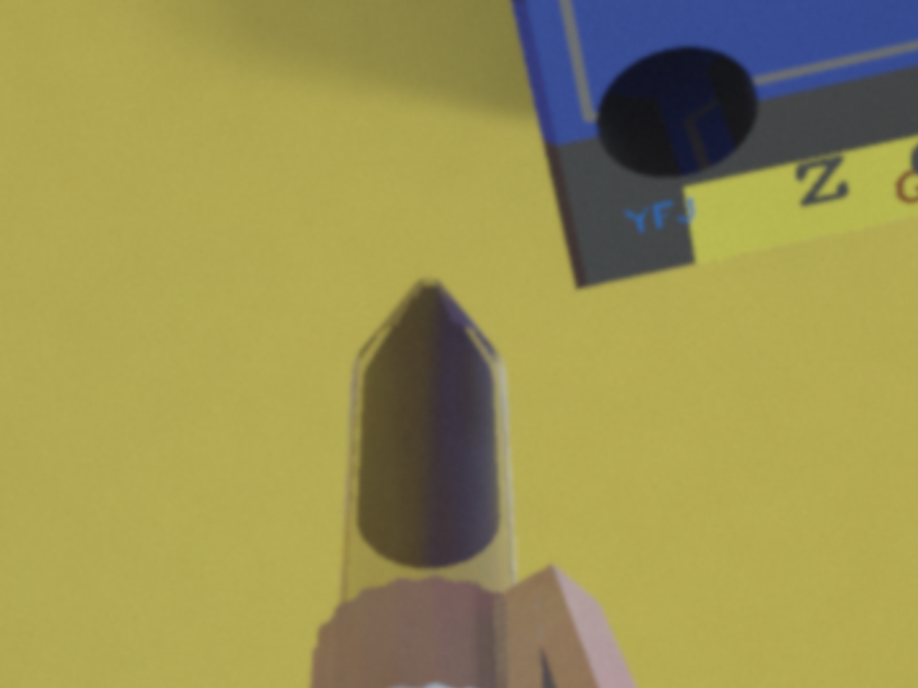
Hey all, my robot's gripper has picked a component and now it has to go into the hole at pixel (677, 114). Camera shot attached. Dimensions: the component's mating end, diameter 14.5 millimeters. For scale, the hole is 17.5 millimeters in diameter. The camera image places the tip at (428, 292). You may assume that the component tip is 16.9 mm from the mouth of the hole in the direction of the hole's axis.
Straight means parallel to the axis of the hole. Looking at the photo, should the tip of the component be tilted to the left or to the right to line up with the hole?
To the left.
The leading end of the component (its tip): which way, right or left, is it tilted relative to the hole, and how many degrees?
Right, 4°
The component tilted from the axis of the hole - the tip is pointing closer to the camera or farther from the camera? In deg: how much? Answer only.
Farther, 5°
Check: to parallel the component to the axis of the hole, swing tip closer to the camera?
Yes
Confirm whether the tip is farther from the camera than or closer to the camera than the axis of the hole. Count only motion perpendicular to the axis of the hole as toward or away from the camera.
Farther
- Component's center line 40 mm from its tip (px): (428, 603)
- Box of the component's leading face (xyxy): [410, 277, 446, 306]
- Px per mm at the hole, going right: 9.5
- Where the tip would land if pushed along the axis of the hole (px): (414, 185)
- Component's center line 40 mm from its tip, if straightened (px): (470, 625)
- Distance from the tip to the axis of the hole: 29.2 mm
